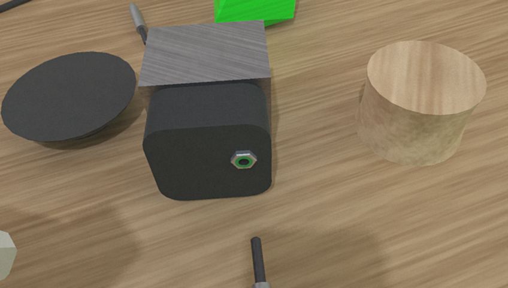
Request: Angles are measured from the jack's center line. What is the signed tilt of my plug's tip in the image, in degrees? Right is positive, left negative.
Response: -2.8°

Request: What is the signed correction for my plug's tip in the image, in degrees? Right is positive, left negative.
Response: 2.8°

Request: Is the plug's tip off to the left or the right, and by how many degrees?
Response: The left, 2.8°

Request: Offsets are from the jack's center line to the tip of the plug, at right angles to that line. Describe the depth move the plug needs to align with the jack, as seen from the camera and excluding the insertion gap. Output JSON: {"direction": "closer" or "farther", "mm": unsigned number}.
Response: {"direction": "closer", "mm": 9}

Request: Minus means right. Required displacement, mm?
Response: 3 mm
